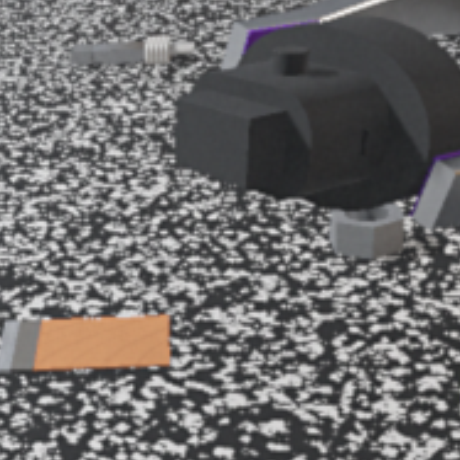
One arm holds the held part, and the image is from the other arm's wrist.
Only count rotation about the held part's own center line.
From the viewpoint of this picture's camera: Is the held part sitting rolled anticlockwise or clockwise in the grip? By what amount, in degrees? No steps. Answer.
Anticlockwise, 17.6°
